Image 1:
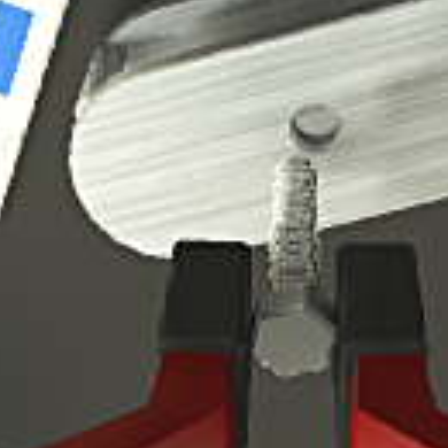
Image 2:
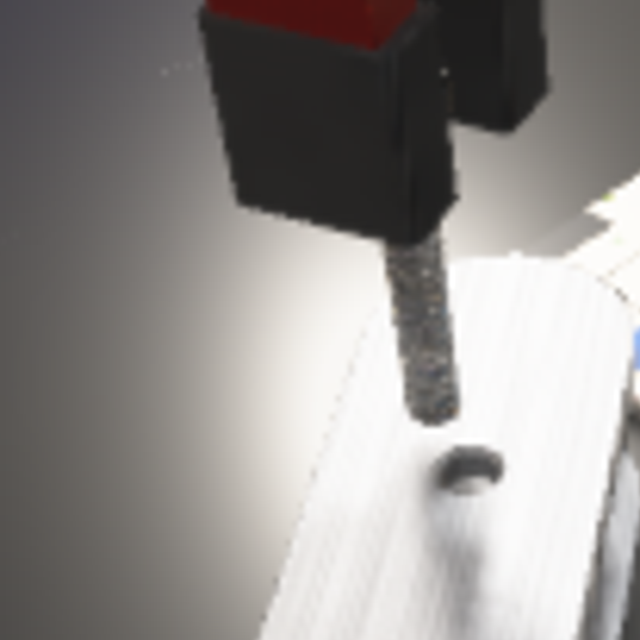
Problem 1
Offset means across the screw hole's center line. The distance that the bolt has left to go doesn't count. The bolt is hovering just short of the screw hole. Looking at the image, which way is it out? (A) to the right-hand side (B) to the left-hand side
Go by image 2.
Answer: B
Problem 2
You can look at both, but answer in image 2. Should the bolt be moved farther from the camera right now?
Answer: No
